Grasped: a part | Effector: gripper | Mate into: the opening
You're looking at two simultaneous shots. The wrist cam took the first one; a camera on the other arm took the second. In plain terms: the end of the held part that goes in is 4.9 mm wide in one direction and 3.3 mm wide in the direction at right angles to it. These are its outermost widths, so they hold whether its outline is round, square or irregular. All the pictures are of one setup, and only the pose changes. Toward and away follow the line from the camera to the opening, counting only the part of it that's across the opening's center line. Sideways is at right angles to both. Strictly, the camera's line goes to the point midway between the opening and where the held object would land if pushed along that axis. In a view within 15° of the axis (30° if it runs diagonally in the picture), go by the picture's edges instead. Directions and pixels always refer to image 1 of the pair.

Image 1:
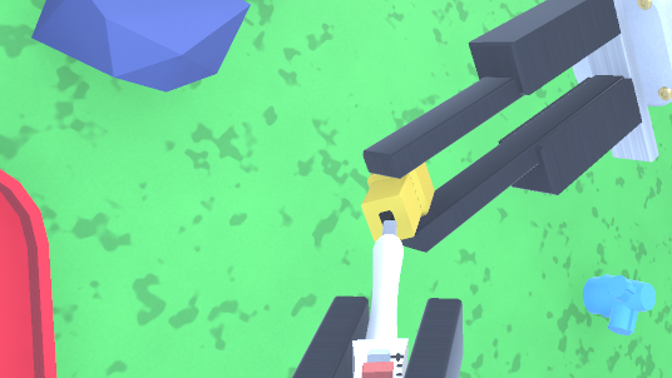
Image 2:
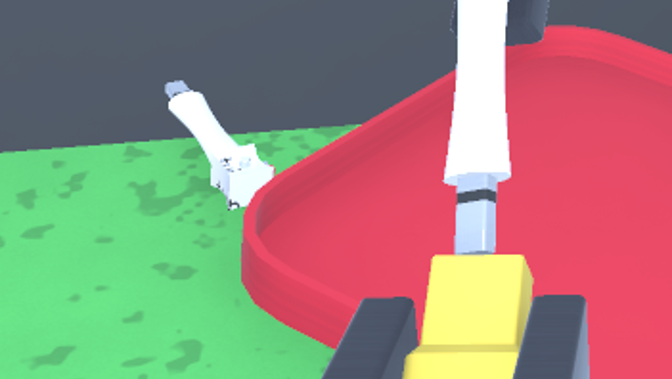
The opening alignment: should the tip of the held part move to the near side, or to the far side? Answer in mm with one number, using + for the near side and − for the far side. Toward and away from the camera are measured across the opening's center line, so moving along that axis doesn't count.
1
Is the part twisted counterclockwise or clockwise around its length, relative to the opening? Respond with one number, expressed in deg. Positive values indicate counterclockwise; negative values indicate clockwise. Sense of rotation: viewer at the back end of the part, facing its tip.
-20
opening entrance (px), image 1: (388, 220)

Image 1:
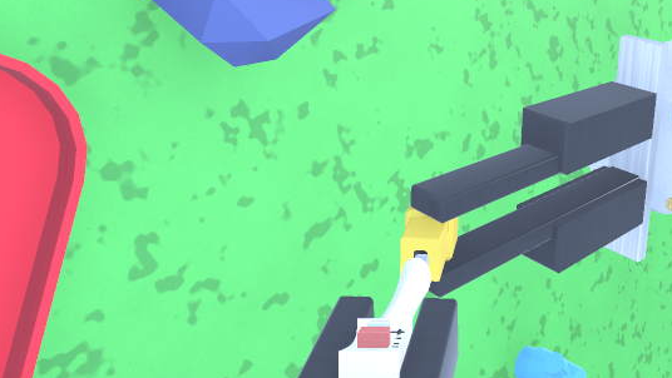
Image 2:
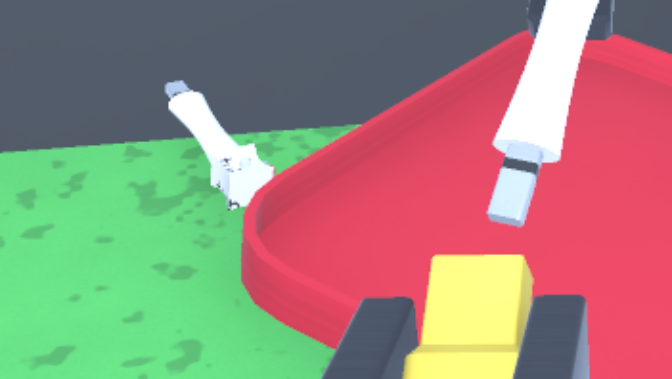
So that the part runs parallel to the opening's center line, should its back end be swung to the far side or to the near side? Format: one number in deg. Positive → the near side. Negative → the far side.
-12
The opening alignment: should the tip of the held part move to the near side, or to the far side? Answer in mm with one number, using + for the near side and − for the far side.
-3
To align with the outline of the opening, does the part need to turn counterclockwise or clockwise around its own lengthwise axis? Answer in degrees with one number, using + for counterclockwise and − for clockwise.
-3
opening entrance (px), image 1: (420, 259)
